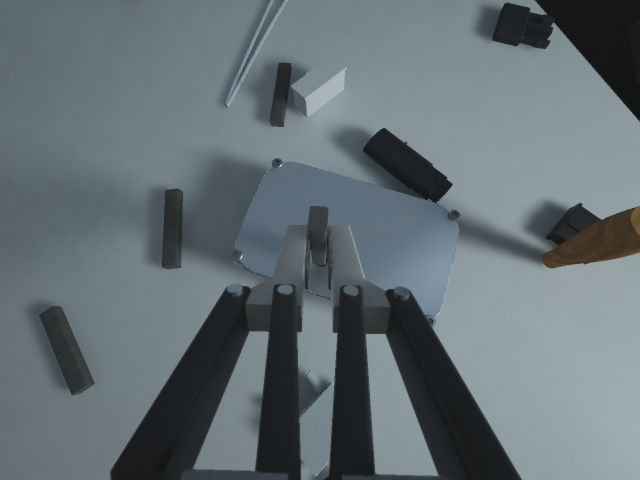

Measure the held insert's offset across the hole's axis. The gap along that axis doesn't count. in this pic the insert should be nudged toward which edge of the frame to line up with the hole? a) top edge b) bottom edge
a
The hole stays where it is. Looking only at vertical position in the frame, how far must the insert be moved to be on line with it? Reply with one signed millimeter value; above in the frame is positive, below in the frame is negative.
+2 mm
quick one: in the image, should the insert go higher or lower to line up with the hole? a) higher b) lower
a
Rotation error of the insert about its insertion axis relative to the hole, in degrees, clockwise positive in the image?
-14
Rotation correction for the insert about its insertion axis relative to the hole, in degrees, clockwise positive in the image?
+14
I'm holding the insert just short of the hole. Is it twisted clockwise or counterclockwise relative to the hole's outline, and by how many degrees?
Counterclockwise, 14 degrees.
